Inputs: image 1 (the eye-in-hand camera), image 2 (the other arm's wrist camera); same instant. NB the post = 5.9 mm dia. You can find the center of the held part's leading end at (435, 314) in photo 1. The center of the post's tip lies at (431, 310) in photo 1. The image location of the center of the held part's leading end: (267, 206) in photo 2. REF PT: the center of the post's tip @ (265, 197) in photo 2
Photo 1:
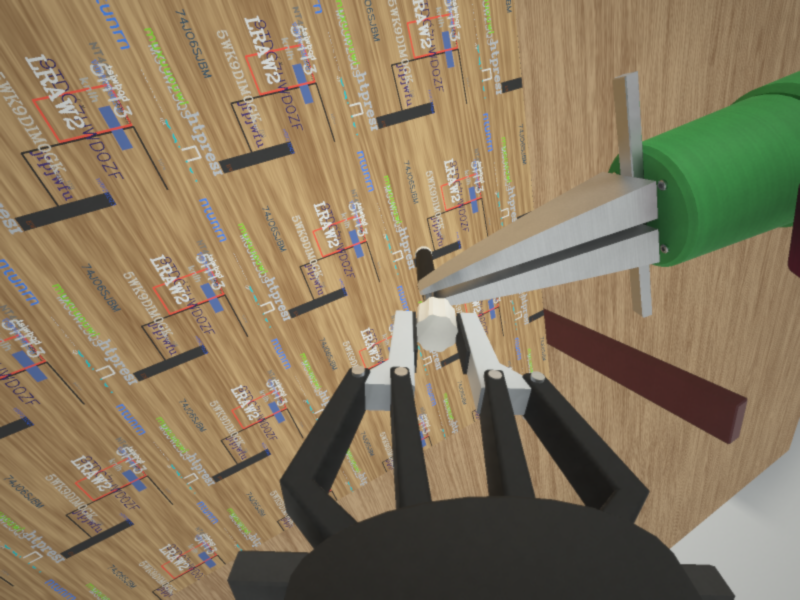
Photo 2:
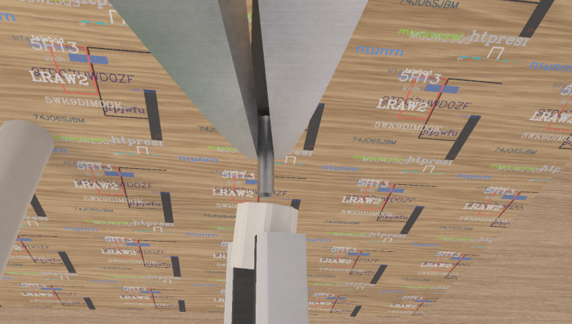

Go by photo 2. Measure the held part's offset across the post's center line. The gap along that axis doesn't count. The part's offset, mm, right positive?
0.9 mm
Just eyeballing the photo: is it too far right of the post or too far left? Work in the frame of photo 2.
It's too far right.
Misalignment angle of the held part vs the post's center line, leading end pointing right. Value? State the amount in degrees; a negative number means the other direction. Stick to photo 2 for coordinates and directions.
5
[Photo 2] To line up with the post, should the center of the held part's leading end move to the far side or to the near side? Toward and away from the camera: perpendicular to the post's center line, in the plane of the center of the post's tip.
far side
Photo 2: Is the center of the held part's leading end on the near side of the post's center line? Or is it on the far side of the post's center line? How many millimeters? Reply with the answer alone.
1.9 mm to the near side
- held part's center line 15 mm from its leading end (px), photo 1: (435, 328)
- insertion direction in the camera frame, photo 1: [0.01, -0.47, 0.88]
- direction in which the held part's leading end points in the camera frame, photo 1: [0.08, -0.40, 0.91]
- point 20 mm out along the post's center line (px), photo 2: (264, 258)
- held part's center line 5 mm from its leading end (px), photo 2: (266, 221)
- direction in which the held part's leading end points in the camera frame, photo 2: [0.09, -0.97, 0.23]
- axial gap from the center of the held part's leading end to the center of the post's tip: 3.4 mm
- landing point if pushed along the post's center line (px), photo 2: (268, 196)
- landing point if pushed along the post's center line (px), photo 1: (434, 311)
